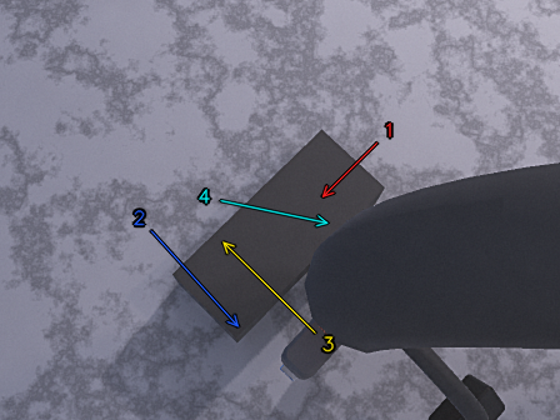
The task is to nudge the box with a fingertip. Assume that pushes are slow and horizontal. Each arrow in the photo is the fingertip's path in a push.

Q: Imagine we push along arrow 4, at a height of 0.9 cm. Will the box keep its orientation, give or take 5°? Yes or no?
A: No
